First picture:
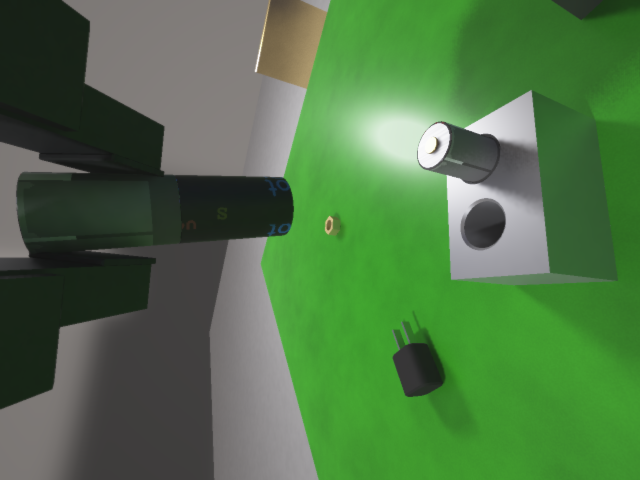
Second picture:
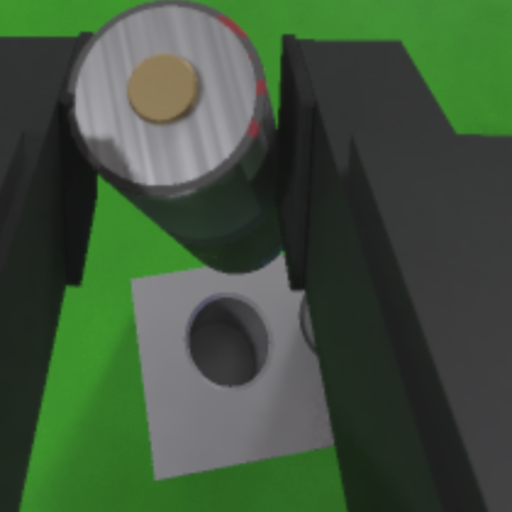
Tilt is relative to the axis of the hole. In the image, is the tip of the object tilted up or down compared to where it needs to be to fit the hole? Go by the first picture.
up
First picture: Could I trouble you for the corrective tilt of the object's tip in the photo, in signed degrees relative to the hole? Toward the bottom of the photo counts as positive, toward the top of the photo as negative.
+9.8°
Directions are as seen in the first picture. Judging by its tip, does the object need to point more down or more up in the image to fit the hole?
down
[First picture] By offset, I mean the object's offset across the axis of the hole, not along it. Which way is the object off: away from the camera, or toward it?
away
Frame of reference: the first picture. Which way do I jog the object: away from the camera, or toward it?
toward
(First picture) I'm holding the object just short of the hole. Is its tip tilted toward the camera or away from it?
Away from the camera.
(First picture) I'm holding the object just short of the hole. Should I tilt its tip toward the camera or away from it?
Toward the camera.
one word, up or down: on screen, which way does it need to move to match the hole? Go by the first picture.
up
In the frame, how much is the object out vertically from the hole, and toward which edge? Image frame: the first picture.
7.0 mm, toward the bottom edge
